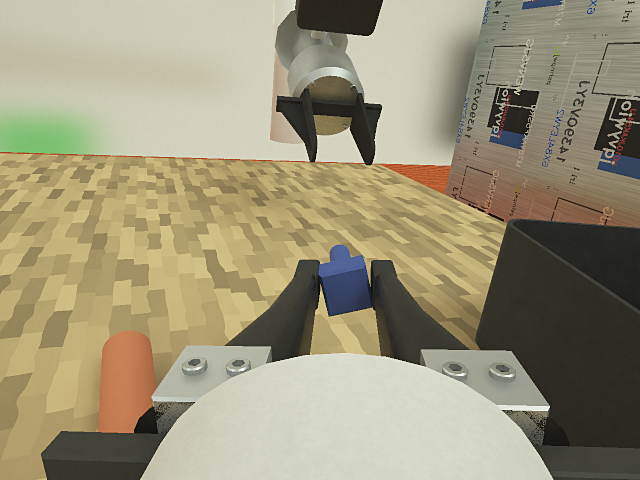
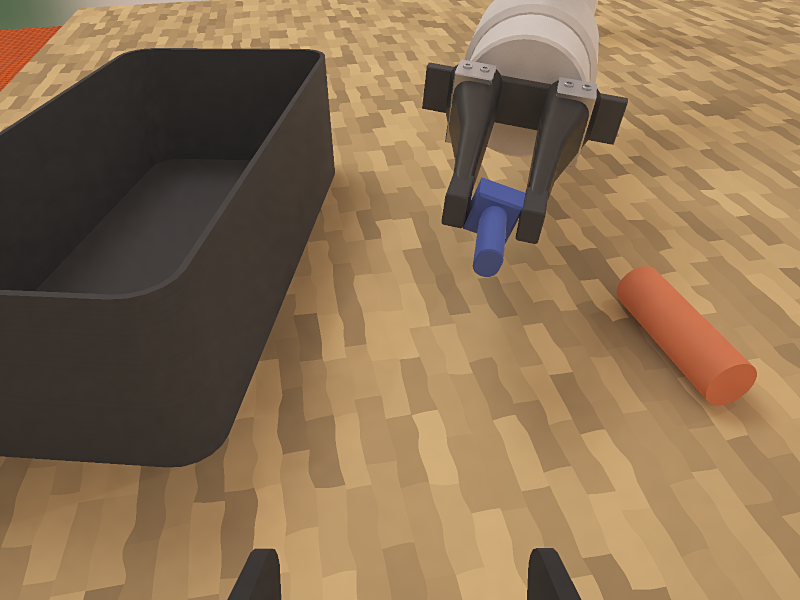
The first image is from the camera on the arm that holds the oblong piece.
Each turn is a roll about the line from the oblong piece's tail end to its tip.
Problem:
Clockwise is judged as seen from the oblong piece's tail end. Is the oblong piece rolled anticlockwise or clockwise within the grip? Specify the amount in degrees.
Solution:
anticlockwise, 12°

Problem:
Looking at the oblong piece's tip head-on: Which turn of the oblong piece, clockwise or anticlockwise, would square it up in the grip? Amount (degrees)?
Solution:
anticlockwise, 12°
